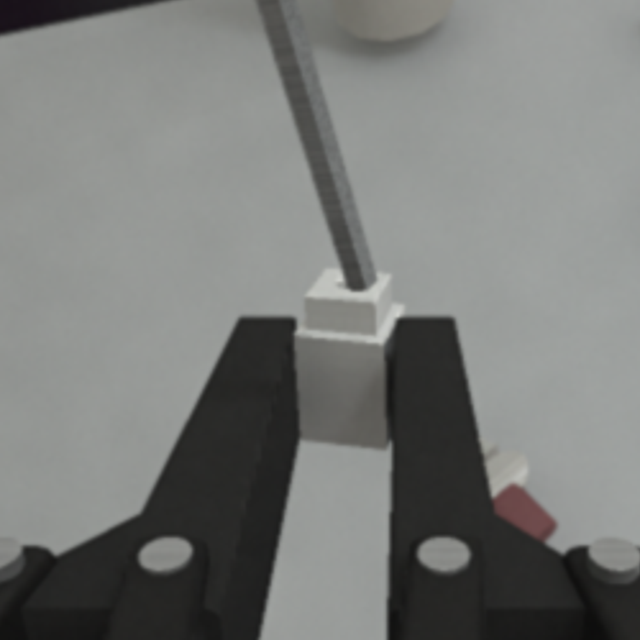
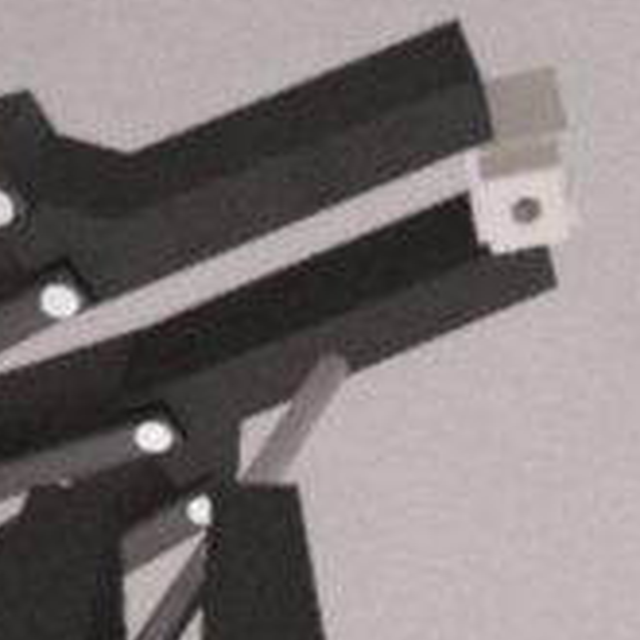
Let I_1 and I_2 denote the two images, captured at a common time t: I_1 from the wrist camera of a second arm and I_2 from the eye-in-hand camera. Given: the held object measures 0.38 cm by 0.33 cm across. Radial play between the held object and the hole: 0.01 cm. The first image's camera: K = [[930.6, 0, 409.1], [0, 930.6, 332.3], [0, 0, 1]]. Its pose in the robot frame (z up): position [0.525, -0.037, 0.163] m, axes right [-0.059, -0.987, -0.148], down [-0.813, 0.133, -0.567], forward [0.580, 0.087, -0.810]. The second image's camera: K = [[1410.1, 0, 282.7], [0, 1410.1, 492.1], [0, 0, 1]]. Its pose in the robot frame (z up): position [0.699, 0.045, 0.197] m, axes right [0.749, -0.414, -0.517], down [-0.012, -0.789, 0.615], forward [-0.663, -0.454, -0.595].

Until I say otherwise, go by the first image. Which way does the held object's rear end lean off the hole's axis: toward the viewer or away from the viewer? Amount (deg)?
Toward, 13°

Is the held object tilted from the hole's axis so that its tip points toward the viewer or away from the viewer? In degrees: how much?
Away, 13°

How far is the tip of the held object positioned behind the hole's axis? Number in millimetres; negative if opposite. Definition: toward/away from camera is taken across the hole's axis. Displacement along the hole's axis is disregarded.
-27

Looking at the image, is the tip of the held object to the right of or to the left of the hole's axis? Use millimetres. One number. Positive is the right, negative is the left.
+2

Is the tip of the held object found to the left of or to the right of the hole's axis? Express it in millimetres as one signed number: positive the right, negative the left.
+2

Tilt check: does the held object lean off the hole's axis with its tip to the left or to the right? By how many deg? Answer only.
Right, 12°

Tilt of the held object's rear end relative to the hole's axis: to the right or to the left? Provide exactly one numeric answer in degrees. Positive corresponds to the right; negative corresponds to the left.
-12

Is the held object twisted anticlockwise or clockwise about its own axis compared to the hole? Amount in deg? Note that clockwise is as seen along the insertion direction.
Can't tell exactly from this view: probably between 13° clockwise and 16° anticlockwise. A closer look or another angle would help.
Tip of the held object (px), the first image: (362, 283)
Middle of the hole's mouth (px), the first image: (348, 283)
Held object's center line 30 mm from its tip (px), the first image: (284, 29)
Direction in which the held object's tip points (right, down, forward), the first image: [0.20, 0.74, 0.65]
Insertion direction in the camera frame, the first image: [0.01, 0.89, 0.46]
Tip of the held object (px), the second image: (334, 366)
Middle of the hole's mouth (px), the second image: (526, 211)
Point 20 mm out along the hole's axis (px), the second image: (541, 302)
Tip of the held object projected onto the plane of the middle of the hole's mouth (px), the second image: (336, 311)
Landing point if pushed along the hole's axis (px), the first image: (365, 376)

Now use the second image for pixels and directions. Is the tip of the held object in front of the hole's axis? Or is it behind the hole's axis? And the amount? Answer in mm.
Behind, 12 mm

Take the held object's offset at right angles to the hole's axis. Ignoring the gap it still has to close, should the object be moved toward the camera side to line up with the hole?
Yes

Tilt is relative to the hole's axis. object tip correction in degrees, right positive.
-17

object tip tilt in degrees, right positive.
17
